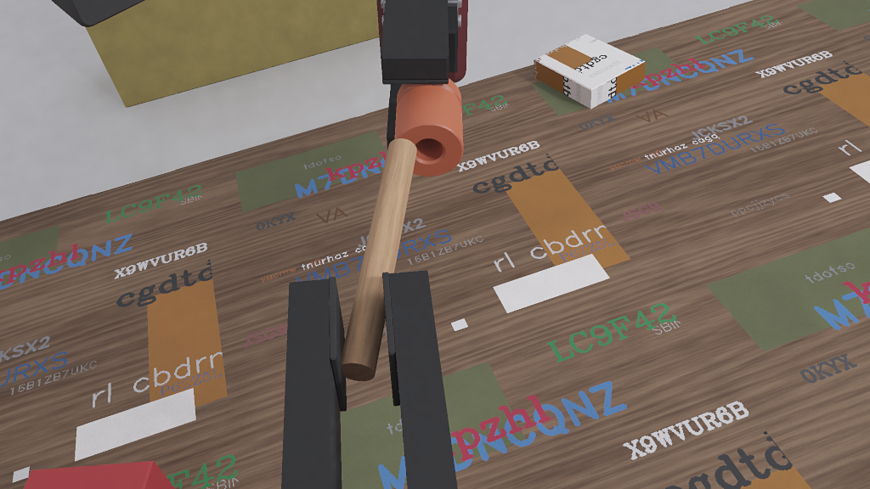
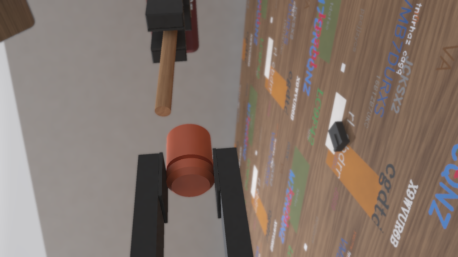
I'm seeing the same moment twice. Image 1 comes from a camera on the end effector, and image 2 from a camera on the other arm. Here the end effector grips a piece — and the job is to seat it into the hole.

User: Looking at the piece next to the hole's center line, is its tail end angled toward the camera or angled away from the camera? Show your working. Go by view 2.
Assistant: Tip at (162, 111)
50 mm back along its center line: (170, 35)
If it were straight, that would be at (164, 45)
The difference has a component of 10.5 px toward the camera
At about 1.72 px/mm, that's 10.5 / 1.72 = 6.1 mm
Its tail end leans asin(6.1 / 50) = 7° that way, so its tip points away from the camera
Final answer: toward
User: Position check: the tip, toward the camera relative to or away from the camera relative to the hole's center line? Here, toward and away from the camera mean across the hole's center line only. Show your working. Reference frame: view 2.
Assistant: View 2: tip at (162, 111), hole at (188, 138)
View 1: tip at (402, 149), hole at (428, 151)
Let g be the gap along the axis, d the offset away from view 2's camera, and s the offset to the right in view 2
s ≈ -10.6 mm
In view 2 it looks 11.8 mm out along the axis: 0.73 g - 0.68 d - 0.03 s = 11.8
In view 1 it looks -6.2 mm across the axis (right is positive): 0.99 d + 0.11 s = -6.2
Solving: g = 11.0 mm, d = -5.1 mm
Final answer: toward
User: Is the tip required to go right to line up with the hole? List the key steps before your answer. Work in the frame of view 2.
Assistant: Tip at (162, 111), hole at (188, 138)
Gap along the axis ≈ 11.1 mm
Pushed straight in, it lands at (162, 130)
Its miss has a component of 26.4 px left
Scale that way ≈ 2.5 px/mm
Offset = 26.4 / 2.5 = 10.6 mm
Final answer: yes
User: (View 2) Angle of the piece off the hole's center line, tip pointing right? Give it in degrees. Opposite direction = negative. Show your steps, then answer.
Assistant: Tip at (162, 111)
50 mm back along its center line: (170, 35)
If it were straight, that would be at (164, 45)
The difference has a component of 5.8 px right
At about 2.01 px/mm, that's 5.8 / 2.01 = 2.9 mm
Its tail end leans asin(2.9 / 50) = 3° that way, so its tip points left
Final answer: -3
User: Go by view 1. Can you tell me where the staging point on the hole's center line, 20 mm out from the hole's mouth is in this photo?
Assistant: (428, 205)
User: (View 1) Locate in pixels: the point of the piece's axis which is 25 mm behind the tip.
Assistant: (386, 229)
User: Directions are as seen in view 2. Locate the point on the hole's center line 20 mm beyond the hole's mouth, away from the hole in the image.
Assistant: (187, 106)
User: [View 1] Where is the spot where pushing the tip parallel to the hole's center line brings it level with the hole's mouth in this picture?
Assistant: (404, 120)
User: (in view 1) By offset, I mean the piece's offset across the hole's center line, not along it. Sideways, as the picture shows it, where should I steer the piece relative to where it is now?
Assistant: Further right
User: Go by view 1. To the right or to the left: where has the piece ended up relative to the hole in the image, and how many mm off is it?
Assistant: To the left, 6.4 mm
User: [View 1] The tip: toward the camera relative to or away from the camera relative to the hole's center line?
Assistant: toward
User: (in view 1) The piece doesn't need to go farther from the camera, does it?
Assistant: Yes, it does.
